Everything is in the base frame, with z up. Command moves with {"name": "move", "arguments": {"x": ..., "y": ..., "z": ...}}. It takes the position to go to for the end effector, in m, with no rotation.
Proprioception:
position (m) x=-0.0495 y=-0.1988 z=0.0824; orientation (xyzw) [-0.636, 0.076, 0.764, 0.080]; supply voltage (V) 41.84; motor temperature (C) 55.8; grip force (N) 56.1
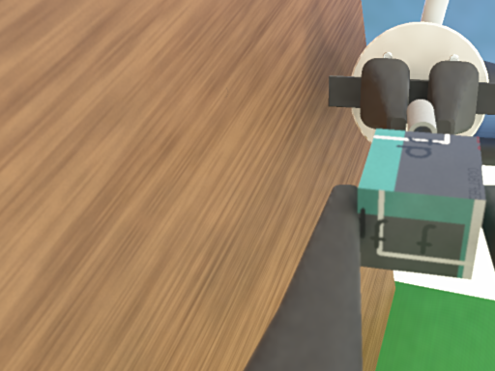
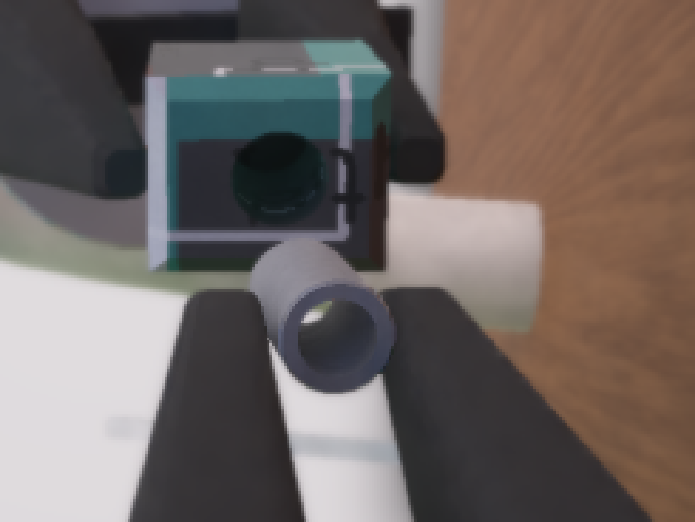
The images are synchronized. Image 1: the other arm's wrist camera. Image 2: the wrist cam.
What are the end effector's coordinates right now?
x=-0.0495 y=-0.1988 z=0.0824
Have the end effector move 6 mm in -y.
{"name": "move", "arguments": {"x": -0.0495, "y": -0.2048, "z": 0.0824}}
